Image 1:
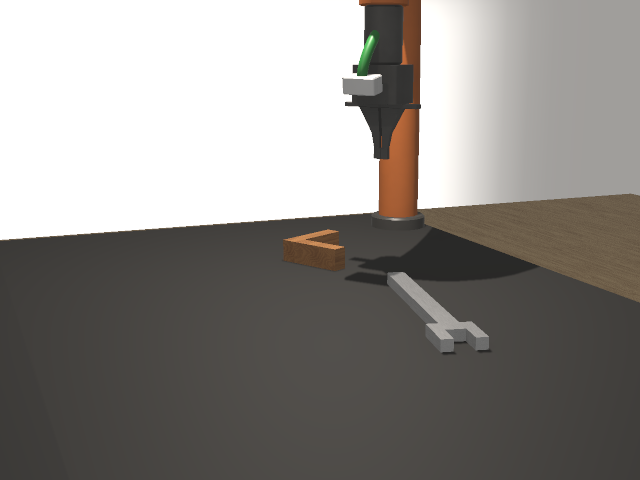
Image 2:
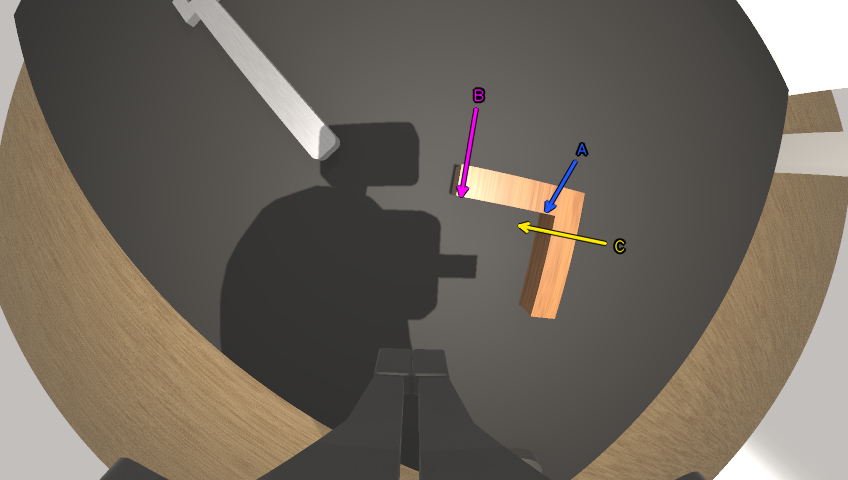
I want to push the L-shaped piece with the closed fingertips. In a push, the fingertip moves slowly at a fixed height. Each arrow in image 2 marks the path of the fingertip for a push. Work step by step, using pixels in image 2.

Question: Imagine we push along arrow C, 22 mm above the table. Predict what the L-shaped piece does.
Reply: Center of mass: [532, 226]
Path: [605, 243] to [519, 225]
Looking along the push, its line passes 1 mm left of the center of mass.
That leaves almost no lever to turn it.
Answer: It slides along with almost no turn.
